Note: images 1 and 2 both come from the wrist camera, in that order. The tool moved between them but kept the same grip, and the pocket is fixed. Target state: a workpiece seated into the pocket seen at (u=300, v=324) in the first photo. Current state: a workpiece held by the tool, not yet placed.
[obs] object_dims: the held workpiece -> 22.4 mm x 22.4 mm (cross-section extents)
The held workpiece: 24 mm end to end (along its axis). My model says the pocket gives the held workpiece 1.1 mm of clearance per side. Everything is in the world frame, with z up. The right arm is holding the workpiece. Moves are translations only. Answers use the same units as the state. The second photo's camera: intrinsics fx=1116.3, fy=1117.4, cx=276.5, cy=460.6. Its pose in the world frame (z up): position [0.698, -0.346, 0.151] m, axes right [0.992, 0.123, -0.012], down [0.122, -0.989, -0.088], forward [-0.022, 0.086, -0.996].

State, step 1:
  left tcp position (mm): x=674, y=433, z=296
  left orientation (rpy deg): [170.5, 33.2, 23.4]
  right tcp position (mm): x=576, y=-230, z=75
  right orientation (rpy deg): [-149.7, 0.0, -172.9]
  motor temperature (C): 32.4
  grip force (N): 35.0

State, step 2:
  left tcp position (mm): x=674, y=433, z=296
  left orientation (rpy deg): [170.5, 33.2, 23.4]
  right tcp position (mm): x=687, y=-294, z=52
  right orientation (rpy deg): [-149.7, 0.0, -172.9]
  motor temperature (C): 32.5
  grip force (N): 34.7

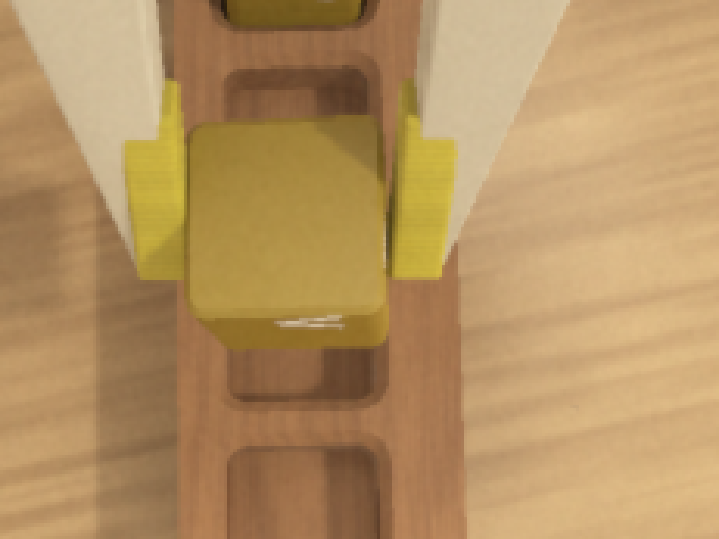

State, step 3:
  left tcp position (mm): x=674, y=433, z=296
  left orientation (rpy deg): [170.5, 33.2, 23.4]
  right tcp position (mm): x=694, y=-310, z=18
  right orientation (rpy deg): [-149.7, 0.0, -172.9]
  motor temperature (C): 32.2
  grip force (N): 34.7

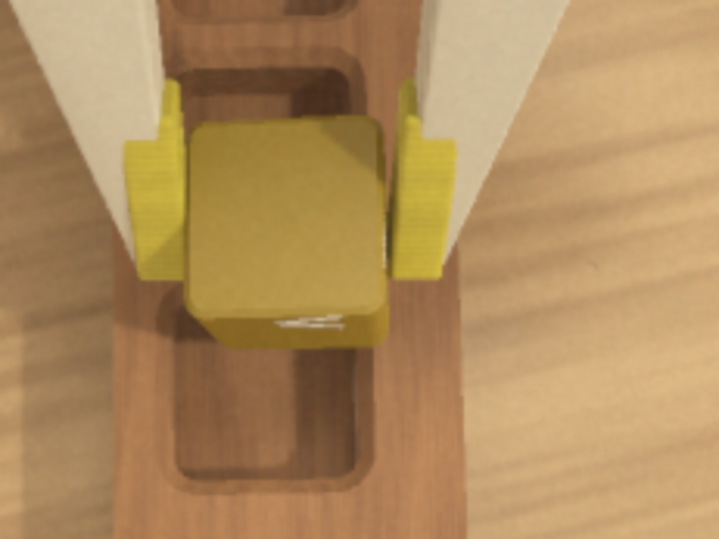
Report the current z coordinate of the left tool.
296 mm
